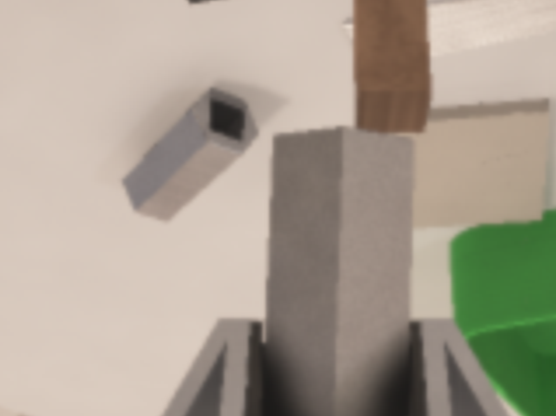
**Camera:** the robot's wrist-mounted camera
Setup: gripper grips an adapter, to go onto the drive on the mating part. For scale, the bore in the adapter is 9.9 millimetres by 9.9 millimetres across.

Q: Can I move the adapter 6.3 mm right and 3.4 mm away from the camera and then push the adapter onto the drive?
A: Not yet. Tilt the adapter's rear end 3 deg right and 20 deg toward the camera, pivoting on its leading end. Twist it 2 deg clockwise, as seen from its rear end. Then make that move, and slide it straight on.

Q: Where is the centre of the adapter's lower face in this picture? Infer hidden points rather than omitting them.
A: [343, 145]

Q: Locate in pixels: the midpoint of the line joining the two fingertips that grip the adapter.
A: [335, 346]

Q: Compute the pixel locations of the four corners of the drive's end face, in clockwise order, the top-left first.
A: [358, 89], [432, 91], [424, 133], [354, 132]

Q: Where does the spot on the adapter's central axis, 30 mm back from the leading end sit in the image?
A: [335, 387]

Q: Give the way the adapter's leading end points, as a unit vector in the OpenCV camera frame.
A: [0.03, -0.99, 0.15]

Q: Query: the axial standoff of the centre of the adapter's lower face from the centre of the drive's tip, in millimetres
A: 7.3 mm

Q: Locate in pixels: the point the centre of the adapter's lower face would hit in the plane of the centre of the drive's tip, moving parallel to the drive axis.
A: [343, 98]

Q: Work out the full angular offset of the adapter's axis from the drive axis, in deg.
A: 20 deg
